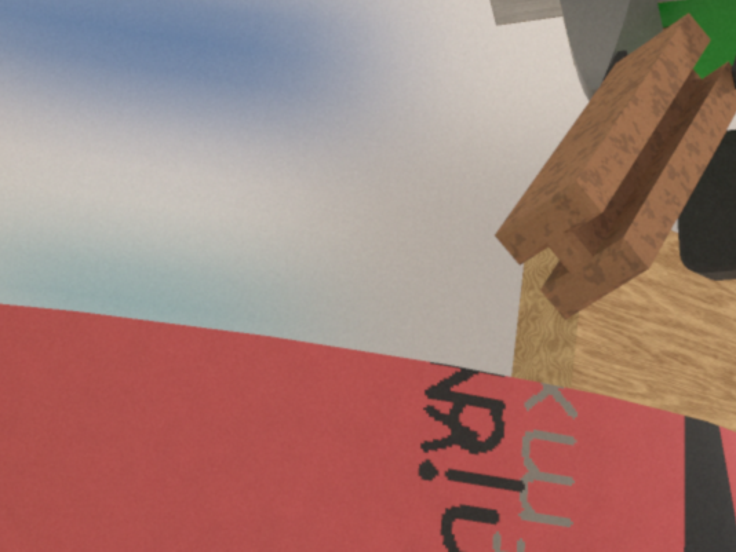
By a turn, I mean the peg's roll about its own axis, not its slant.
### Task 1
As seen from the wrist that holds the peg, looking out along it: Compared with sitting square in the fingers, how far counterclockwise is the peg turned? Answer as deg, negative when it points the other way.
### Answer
-28

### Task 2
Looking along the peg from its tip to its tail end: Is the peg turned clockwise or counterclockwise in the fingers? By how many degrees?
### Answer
28° counterclockwise

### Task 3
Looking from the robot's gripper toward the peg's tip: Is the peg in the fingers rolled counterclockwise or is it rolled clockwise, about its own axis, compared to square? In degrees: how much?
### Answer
28° clockwise

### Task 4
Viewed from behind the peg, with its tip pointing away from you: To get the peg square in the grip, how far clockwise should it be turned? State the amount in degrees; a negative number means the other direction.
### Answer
-28
